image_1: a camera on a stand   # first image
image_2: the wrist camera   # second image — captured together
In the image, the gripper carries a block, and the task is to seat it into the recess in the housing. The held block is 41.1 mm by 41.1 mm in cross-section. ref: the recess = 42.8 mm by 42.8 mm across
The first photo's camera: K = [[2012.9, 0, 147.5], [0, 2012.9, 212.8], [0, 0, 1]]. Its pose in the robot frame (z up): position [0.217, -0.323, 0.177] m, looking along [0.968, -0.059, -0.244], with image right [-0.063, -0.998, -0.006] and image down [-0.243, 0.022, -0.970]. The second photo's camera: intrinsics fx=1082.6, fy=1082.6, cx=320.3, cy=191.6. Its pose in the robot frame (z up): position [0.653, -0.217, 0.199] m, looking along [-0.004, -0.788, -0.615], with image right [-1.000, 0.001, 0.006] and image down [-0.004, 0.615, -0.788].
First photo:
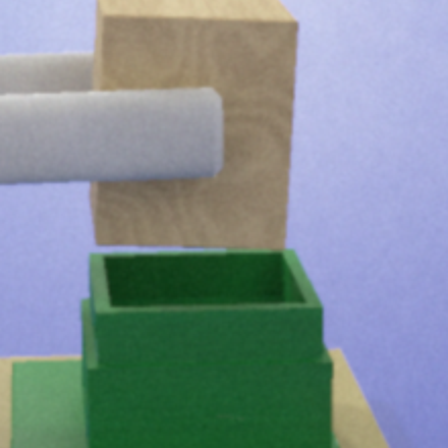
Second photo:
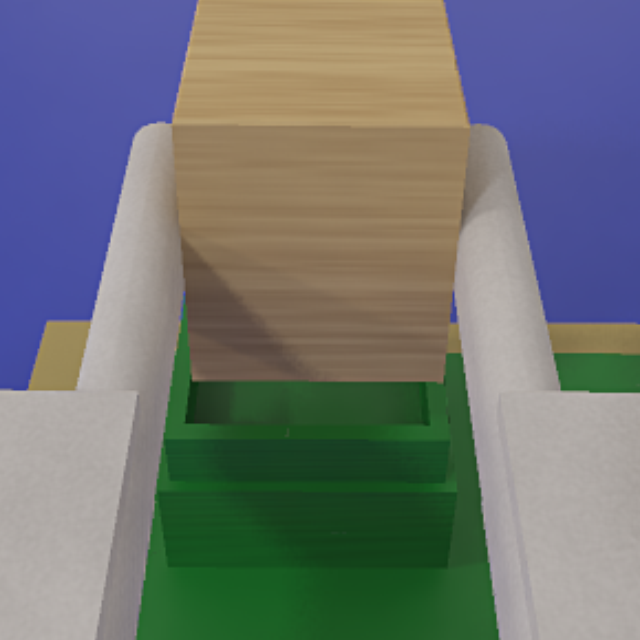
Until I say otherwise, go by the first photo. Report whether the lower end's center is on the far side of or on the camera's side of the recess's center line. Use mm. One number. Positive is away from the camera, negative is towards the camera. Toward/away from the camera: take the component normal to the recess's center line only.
-2.1
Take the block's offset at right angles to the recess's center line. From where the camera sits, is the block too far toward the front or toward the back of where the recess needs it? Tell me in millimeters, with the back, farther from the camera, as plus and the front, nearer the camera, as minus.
-2.1 mm
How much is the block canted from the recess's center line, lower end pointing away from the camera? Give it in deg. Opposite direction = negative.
0
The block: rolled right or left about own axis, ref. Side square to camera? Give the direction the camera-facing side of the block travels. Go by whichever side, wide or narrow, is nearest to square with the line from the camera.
Right
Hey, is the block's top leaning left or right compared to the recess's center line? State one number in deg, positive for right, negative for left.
+3
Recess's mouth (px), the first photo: [200, 278]
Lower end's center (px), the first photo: [183, 224]
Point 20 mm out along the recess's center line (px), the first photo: [200, 192]
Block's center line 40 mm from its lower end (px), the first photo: [191, 47]
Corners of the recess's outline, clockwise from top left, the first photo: [102, 255], [282, 251], [307, 303], [110, 307]
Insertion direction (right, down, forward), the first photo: [0.01, 0.97, 0.24]
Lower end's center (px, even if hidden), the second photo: [318, 300]
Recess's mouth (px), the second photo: [308, 336]
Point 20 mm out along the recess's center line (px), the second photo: [308, 256]
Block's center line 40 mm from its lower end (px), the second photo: [320, 108]
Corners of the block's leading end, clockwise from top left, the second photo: [215, 231], [421, 233], [440, 382], [195, 380]
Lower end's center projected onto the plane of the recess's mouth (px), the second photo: [317, 351]
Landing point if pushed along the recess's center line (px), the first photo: [183, 281]
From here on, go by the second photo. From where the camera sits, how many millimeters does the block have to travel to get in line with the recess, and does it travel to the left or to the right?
1.7 mm, to the left
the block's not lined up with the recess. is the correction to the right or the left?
to the left
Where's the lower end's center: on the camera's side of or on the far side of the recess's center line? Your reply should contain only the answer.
Camera's side
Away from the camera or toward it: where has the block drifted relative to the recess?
Toward it
